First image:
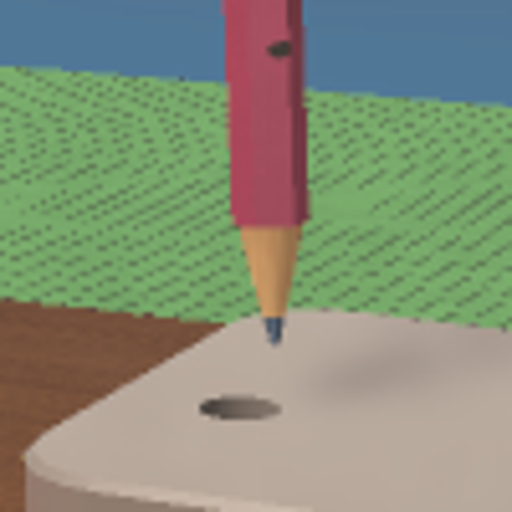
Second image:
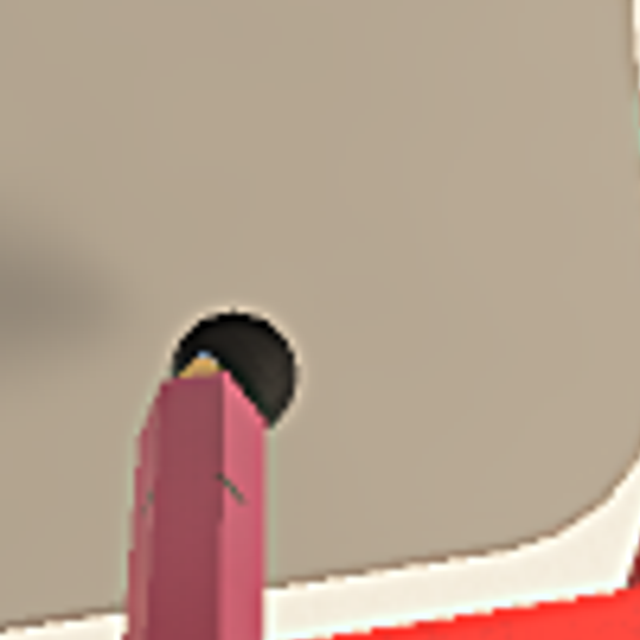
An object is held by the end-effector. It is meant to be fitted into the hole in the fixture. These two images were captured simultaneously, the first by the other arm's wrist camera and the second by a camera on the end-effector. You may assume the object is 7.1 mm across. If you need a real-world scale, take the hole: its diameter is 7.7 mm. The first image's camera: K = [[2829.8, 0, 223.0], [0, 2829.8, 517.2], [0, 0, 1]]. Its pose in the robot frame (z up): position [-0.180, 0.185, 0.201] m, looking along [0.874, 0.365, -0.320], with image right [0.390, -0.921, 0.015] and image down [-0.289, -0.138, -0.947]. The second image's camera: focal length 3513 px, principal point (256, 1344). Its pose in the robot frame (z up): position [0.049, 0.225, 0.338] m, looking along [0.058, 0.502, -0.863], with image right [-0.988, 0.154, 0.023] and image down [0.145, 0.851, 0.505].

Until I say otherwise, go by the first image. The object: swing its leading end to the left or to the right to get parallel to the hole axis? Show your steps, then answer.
Leading end at (275, 345)
30 mm back along its center line: (263, 18)
If it were straight, that would be at (282, 21)
The difference has a component of 18.4 px to the left
At about 11.16 px/mm, that's 18.4 / 11.16 = 1.6 mm
Its back end leans asin(1.6 / 30) = 3° that way, so its leading end points to the right
Answer: left
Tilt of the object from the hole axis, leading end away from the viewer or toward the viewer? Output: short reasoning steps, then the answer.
If it were straight, the object would be seen about 75° from end-on
It's seen about 78° from end-on
Its back end leans 78 - 75 = 3° away from the viewer, so its leading end points toward the viewer
Answer: toward
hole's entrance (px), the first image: (239, 408)
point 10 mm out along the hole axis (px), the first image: (241, 304)
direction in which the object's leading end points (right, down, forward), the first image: [0.04, 0.96, 0.26]
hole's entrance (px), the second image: (233, 376)
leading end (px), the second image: (204, 359)
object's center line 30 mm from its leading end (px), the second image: (197, 558)
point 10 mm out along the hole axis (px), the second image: (236, 422)
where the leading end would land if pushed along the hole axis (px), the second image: (203, 332)
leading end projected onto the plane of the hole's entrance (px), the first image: (273, 408)
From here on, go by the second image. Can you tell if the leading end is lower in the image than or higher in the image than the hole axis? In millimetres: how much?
higher, 2.6 mm
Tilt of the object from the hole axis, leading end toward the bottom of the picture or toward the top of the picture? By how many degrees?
up, 4°
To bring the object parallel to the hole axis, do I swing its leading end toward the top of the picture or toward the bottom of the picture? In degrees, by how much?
down, 4°
